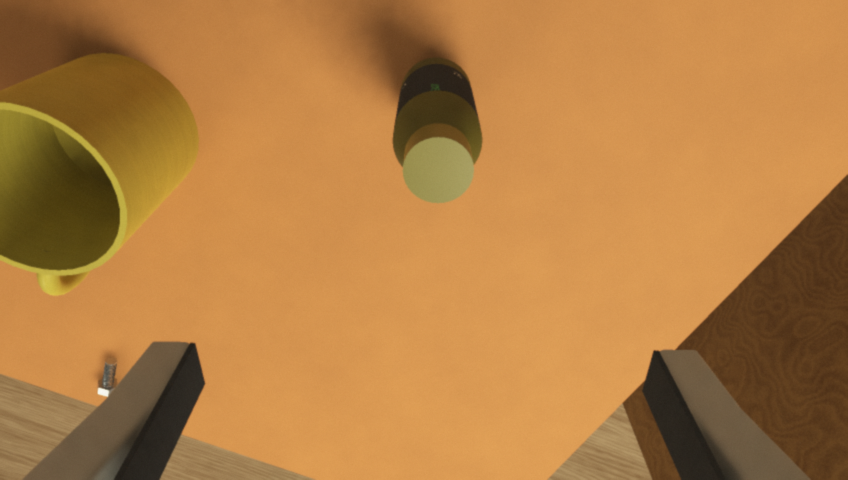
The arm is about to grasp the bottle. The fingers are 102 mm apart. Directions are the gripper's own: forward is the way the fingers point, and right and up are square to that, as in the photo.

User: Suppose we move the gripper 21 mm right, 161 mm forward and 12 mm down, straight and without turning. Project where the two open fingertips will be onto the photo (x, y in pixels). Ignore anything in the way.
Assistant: (365, 152) and (575, 155)

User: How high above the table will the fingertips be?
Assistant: 56 mm

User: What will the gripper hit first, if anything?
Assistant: Nothing

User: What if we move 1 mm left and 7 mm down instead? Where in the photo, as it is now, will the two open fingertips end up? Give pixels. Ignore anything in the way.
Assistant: (200, 384) and (634, 391)

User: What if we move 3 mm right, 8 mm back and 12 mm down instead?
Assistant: (210, 426) and (657, 434)

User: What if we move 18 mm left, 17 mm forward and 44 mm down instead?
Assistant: (189, 435) and (537, 440)
